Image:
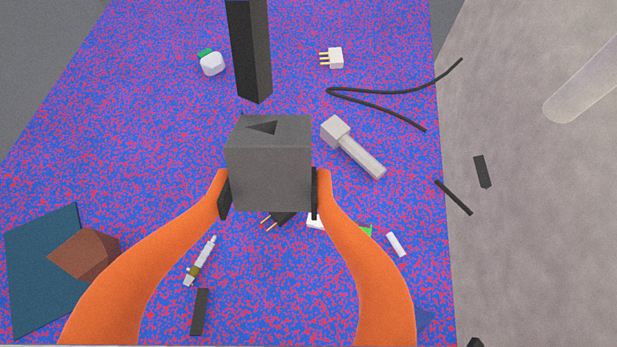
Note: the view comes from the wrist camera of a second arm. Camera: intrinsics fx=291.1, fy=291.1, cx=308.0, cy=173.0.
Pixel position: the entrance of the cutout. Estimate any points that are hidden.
[265, 127]
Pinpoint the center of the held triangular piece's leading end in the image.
[256, 99]
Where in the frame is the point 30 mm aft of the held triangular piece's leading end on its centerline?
[247, 5]
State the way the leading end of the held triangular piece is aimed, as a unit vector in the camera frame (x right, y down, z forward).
[0.00, 0.84, 0.55]
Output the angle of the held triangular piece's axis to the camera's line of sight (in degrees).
71°
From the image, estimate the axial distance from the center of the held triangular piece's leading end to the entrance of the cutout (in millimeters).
10.3 mm
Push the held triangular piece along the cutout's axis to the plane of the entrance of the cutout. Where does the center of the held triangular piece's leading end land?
[259, 125]
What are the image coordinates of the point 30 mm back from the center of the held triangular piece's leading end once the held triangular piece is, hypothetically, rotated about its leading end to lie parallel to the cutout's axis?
[247, 5]
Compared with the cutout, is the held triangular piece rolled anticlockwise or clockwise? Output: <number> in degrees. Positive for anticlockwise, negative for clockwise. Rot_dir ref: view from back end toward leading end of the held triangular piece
-15
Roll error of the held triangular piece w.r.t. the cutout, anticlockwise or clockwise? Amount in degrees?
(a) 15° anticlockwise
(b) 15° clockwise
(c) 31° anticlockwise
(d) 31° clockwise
b
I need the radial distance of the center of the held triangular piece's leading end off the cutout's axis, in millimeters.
3.0 mm
